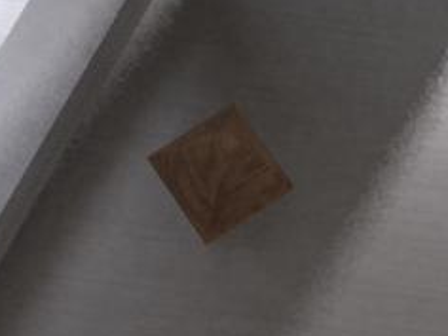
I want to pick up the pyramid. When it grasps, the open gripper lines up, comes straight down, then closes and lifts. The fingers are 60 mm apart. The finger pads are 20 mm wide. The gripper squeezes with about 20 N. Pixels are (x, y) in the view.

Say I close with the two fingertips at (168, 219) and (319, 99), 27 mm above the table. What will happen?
It's held firmly, and lifts cleanly.
